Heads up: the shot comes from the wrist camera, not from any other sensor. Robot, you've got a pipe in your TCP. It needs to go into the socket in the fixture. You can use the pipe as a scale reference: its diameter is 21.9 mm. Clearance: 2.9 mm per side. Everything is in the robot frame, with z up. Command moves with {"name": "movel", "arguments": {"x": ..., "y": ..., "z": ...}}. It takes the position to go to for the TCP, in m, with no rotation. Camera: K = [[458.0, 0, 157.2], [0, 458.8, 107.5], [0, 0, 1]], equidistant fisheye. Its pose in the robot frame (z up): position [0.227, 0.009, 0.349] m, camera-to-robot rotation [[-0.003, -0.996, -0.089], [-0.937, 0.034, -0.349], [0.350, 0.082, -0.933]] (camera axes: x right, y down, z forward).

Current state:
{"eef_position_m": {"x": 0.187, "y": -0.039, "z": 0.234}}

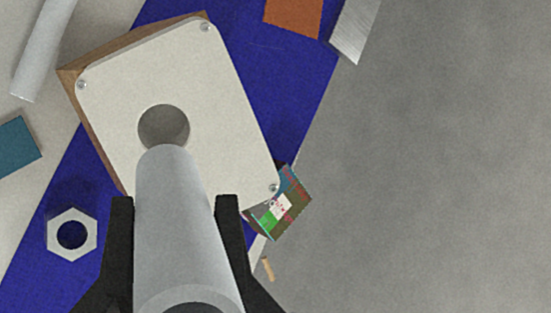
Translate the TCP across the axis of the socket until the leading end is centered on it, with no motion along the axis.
{"name": "movel", "arguments": {"x": 0.178, "y": -0.040, "z": 0.233}}
